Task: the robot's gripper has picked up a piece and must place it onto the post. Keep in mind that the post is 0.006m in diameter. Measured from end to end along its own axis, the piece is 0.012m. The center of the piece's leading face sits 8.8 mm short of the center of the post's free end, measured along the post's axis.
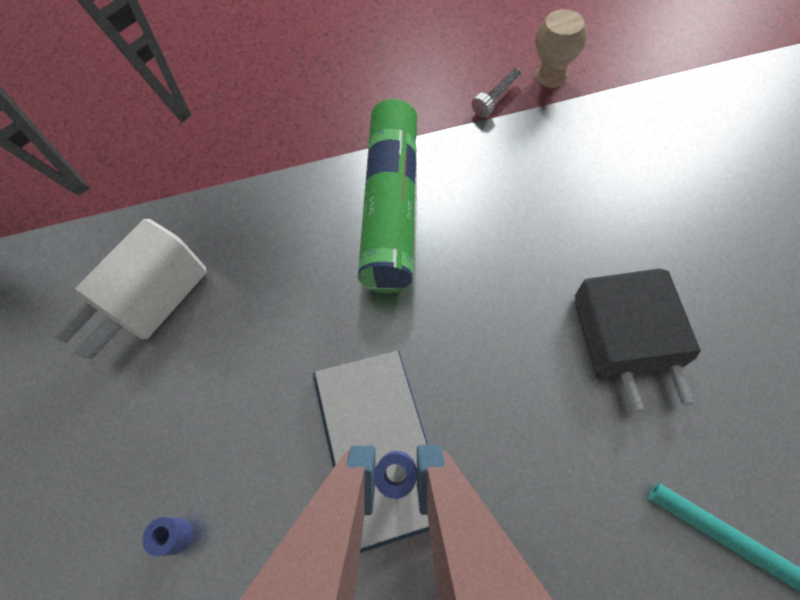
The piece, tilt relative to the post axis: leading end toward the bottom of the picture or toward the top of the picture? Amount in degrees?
14° up

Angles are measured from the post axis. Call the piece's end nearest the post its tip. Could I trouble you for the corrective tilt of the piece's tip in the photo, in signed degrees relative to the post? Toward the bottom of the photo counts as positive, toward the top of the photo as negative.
+14°

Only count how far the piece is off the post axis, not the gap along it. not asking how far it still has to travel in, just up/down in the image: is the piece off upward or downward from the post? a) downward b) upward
a

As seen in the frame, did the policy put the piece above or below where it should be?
Below

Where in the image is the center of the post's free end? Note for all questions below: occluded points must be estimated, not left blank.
(405, 466)

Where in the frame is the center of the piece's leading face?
(396, 471)

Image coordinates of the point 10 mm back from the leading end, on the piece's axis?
(395, 475)

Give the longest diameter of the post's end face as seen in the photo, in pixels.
18

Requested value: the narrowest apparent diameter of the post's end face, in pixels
17

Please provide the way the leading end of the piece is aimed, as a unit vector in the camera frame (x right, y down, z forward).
[0.03, 0.22, 0.97]

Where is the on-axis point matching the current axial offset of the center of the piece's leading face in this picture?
(406, 462)

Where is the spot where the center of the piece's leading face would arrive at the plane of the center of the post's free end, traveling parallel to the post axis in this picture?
(395, 475)

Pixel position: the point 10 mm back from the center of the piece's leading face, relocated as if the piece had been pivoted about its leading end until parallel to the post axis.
(398, 466)
